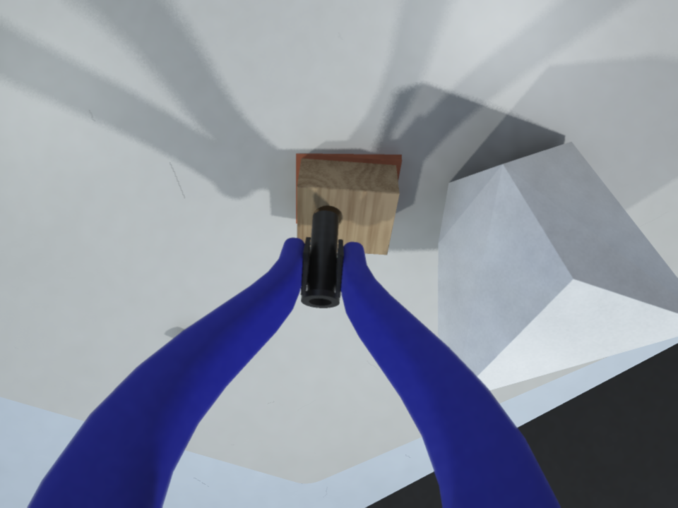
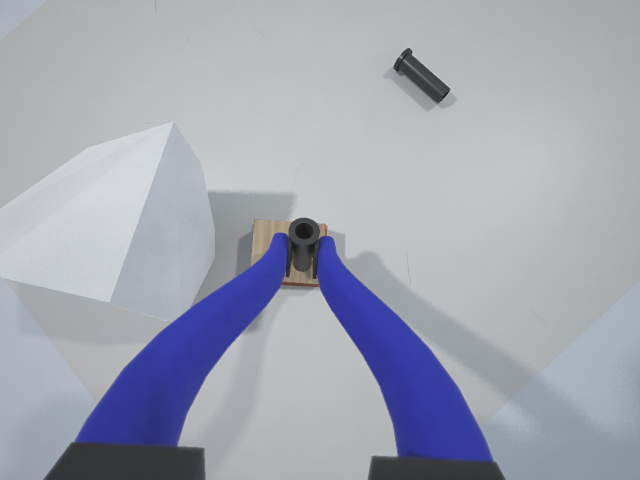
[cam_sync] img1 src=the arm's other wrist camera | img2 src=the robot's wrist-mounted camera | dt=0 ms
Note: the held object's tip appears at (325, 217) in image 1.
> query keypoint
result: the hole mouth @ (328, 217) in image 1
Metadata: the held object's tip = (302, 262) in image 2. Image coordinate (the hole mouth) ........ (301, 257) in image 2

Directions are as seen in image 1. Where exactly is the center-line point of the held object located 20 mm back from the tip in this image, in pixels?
(322, 271)
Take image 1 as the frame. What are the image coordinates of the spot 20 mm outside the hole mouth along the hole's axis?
(325, 257)
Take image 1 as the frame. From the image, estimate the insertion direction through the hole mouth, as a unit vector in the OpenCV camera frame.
[0.02, -0.69, 0.72]
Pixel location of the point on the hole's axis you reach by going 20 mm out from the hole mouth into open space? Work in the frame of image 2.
(301, 254)
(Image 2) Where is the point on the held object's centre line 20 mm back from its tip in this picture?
(303, 243)
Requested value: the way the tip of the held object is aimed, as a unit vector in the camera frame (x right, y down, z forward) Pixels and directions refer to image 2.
[-0.06, 0.45, 0.89]
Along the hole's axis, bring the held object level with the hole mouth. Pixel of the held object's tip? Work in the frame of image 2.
(302, 263)
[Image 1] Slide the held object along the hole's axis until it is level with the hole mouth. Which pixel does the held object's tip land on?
(326, 210)
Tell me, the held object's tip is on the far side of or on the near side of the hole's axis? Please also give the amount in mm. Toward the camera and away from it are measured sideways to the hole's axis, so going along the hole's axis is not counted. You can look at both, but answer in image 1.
2.8 mm to the near side
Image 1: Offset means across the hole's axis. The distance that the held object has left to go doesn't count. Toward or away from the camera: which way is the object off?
Toward the camera
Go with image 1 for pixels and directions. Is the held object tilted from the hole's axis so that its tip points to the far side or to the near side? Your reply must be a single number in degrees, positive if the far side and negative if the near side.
-21
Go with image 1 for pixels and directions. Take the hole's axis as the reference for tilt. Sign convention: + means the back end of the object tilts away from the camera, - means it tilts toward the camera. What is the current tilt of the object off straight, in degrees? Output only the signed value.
+21
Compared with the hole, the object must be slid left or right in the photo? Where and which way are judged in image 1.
Right
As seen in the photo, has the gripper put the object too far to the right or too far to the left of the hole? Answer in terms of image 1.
It has put it too far to the left.
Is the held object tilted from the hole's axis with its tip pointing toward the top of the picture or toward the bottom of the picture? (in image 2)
down
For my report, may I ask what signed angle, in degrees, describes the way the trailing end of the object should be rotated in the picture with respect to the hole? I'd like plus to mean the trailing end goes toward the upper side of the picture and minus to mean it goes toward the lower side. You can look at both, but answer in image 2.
-21°
